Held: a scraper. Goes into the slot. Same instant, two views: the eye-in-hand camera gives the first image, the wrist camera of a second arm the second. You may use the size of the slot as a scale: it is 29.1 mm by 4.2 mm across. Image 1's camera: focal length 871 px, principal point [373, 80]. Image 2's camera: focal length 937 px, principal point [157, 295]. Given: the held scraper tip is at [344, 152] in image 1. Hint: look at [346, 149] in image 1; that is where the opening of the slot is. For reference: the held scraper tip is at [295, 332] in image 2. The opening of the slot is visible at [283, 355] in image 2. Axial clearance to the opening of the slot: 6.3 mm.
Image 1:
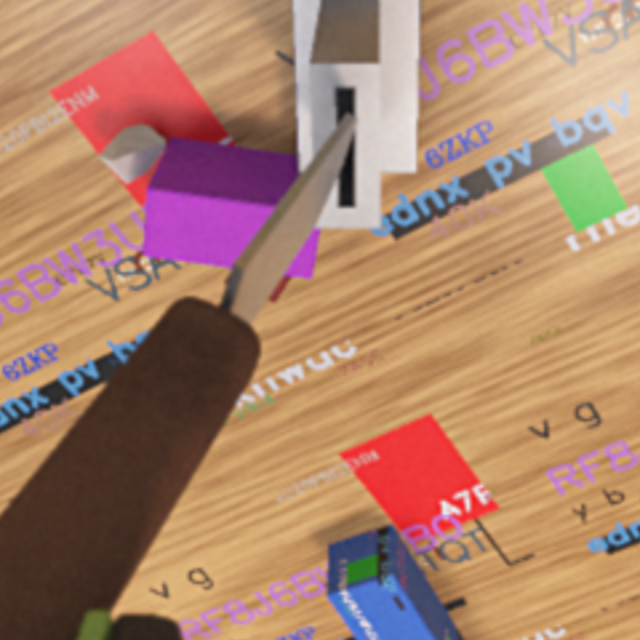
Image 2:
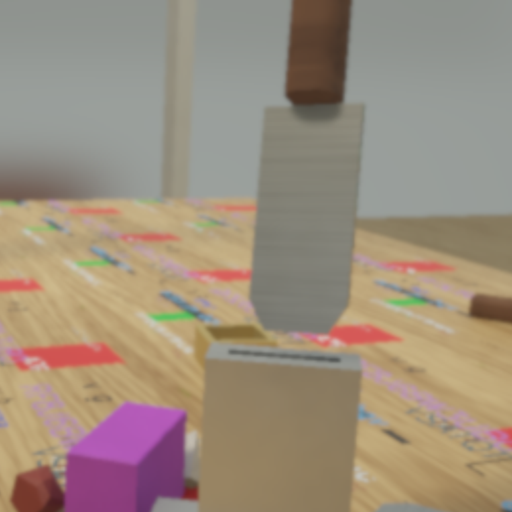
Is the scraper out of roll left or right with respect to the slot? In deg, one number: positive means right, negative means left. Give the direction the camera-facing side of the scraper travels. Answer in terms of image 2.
-19
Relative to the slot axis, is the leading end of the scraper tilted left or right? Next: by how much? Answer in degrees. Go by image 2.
1 deg left
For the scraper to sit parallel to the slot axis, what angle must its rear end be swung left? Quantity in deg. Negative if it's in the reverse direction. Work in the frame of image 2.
1
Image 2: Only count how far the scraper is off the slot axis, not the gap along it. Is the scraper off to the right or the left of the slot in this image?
The right
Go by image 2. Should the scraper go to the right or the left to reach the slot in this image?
The left
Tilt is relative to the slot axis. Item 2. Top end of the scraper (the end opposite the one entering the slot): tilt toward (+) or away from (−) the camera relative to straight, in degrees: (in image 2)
-16°
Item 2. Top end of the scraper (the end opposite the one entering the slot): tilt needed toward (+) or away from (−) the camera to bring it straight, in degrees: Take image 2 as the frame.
16°
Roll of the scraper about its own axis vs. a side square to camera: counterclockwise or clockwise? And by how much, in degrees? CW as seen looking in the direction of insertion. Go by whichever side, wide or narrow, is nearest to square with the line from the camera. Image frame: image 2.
19 deg clockwise
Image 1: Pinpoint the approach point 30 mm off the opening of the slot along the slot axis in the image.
[341, 226]
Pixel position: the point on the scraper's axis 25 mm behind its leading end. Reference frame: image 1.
[300, 214]
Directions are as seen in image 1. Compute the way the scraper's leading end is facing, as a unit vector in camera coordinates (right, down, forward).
[0.28, -0.37, 0.89]
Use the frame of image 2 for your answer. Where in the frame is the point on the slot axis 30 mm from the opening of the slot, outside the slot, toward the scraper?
[291, 242]
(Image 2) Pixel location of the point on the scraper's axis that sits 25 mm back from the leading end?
[303, 237]
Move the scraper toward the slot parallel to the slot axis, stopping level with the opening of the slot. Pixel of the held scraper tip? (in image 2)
[293, 356]
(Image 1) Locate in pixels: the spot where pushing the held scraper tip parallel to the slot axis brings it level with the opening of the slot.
[344, 138]
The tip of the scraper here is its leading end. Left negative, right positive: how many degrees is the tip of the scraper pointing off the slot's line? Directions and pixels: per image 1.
16°
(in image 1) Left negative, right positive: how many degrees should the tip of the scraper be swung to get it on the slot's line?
-16°
